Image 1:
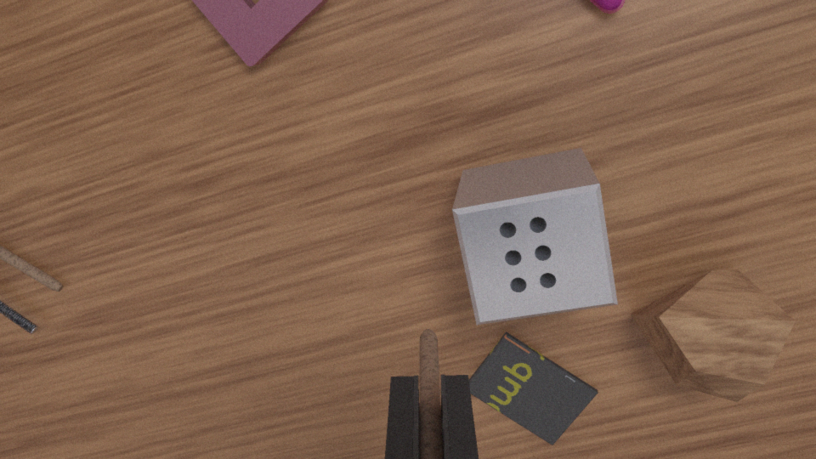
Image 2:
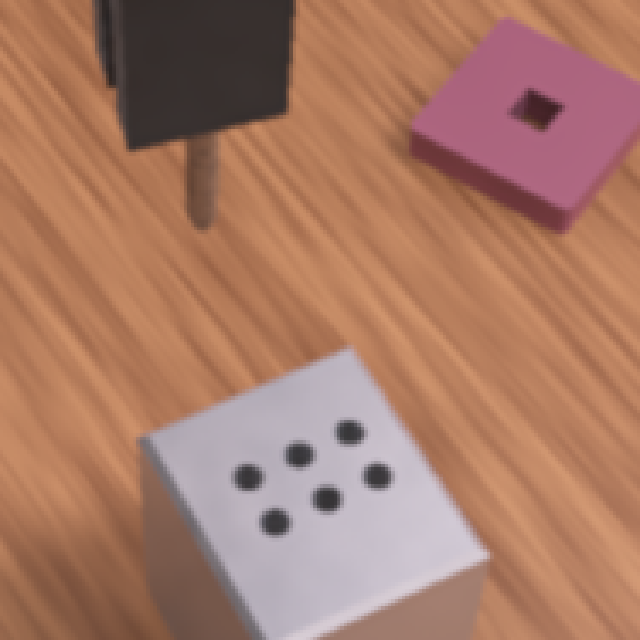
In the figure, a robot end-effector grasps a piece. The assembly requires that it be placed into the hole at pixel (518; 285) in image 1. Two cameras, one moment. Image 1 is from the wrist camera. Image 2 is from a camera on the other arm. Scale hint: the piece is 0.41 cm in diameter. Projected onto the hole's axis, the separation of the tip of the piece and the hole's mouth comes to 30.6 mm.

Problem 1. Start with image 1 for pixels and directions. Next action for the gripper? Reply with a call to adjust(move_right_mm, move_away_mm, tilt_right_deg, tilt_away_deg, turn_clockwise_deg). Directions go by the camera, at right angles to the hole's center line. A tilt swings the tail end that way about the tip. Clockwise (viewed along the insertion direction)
adjust(20.7, -2.1, -7, -1, 0)
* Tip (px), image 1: (428, 334)
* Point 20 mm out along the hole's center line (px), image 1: (519, 316)
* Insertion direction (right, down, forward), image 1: [0.13, -0.30, 0.94]
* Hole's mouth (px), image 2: (248, 477)
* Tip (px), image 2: (202, 222)
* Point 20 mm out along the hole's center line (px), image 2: (249, 398)
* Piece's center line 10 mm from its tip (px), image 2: (202, 181)
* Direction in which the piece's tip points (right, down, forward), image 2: [-0.01, 0.43, 0.90]
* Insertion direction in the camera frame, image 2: [0.01, 0.54, 0.84]
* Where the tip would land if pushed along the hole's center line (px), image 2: (204, 355)
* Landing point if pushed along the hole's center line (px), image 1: (440, 283)
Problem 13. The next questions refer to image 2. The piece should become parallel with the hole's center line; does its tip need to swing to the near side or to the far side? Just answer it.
Near side
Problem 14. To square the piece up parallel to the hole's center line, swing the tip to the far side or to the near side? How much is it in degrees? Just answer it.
7° to the near side
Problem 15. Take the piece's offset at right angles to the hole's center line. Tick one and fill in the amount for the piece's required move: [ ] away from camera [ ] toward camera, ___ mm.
Toward camera, 20.0 mm
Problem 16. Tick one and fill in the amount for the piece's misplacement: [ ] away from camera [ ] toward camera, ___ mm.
Away from camera, 20.0 mm
